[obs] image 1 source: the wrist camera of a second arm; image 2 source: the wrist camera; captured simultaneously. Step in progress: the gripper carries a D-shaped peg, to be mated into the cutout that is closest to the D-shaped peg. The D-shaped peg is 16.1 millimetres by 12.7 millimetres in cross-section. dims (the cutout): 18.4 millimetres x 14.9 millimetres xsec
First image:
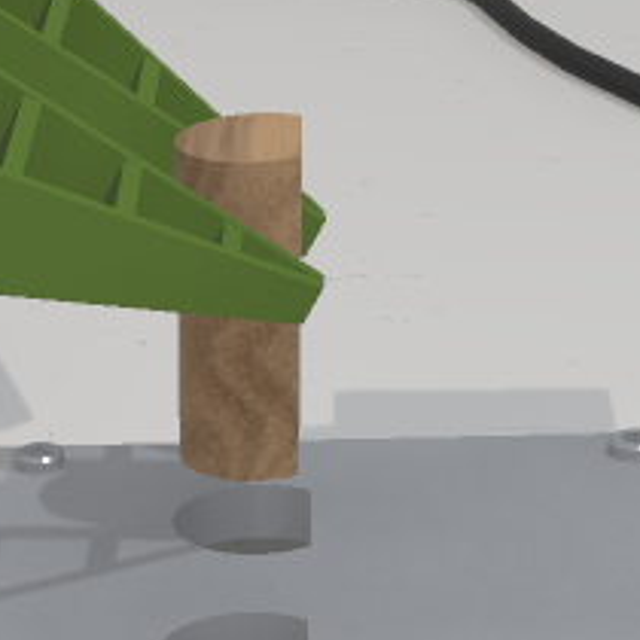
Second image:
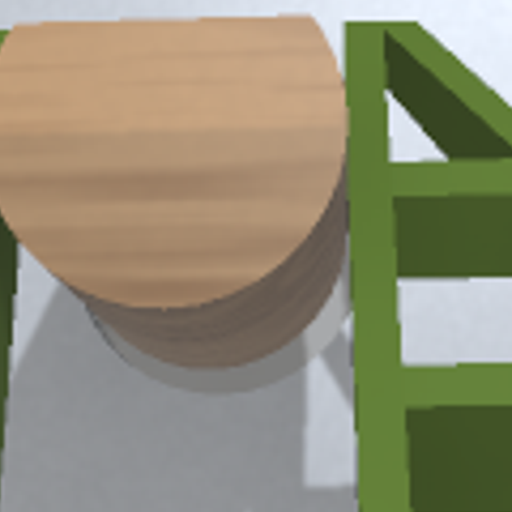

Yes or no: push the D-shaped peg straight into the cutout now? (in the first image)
Yes. It's lined up and straight, so guide it straight in.
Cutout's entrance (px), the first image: (257, 518)
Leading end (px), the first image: (255, 450)
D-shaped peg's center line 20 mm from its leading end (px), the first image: (255, 270)
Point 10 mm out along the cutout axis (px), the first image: (257, 432)
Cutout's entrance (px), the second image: (219, 243)
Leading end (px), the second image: (210, 229)
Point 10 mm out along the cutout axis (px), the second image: (210, 220)
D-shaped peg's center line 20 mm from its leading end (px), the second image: (186, 173)
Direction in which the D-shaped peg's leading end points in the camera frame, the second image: [0.02, 0.31, 0.95]
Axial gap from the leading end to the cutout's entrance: 8 mm
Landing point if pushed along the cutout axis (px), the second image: (218, 247)
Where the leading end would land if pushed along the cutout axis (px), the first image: (255, 518)
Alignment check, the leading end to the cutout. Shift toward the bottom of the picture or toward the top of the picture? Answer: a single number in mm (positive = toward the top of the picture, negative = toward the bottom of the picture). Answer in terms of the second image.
0
